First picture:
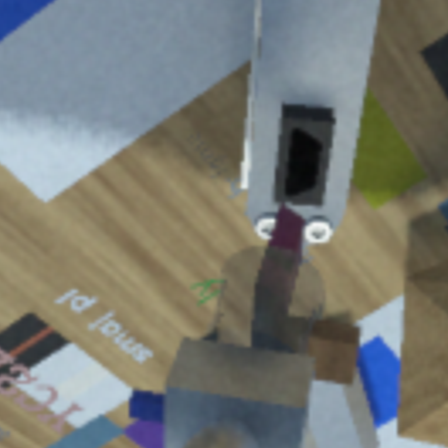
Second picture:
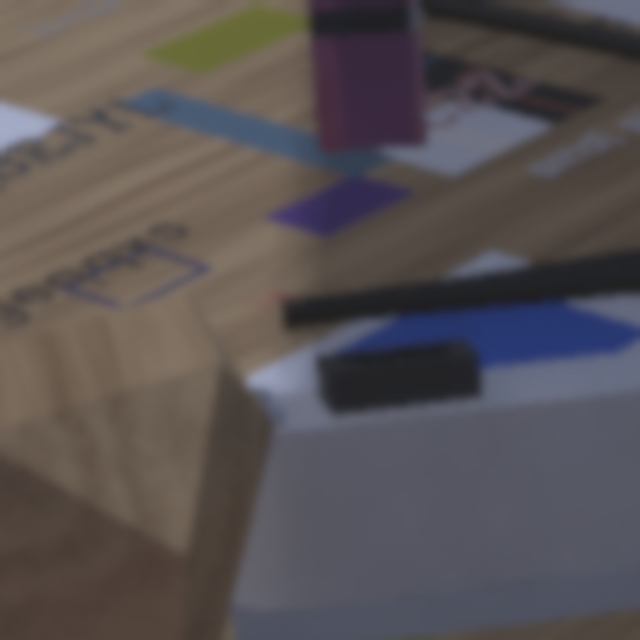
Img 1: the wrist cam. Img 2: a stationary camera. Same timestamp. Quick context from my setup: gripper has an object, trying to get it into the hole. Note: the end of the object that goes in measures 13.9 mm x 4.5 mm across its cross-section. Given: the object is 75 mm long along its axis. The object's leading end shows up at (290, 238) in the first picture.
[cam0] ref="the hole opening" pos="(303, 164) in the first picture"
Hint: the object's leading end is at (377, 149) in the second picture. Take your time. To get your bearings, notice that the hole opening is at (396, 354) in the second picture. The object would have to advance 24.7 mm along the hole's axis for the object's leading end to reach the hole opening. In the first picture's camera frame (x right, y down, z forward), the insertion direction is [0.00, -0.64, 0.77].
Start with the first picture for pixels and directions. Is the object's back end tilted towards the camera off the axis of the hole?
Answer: yes
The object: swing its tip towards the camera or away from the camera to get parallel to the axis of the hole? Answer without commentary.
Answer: towards
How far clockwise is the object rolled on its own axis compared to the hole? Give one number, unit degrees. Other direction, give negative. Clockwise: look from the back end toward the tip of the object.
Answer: -2
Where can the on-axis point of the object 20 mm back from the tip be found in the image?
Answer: (270, 307)
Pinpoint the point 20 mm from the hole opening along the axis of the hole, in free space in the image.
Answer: (305, 224)
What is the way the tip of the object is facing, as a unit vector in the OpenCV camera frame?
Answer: [0.16, -0.59, 0.79]
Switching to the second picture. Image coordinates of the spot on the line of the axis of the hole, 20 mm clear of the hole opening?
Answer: (382, 191)
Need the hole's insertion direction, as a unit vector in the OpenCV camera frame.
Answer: [0.06, 0.90, 0.44]
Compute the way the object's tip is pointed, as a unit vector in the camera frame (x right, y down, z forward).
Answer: [0.06, 0.96, 0.29]
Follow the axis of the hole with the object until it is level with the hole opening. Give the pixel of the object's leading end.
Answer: (394, 349)
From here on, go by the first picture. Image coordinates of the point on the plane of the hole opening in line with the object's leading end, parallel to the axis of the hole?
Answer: (289, 161)
